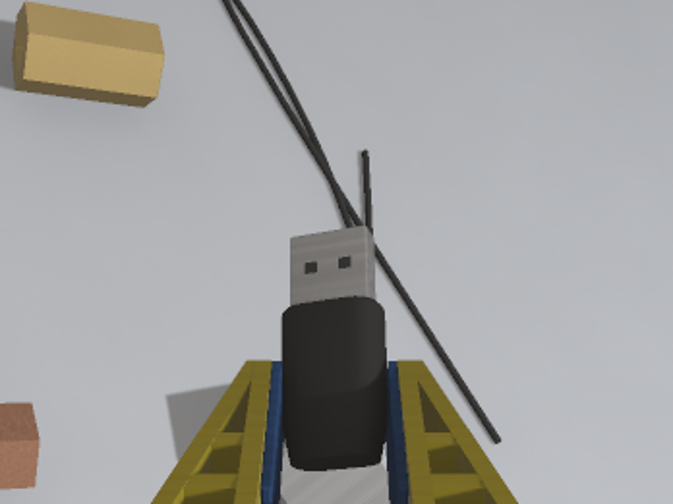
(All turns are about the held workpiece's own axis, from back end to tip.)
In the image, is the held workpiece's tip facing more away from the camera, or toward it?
Away

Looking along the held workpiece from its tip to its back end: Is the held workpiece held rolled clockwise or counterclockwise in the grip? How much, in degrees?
19° clockwise
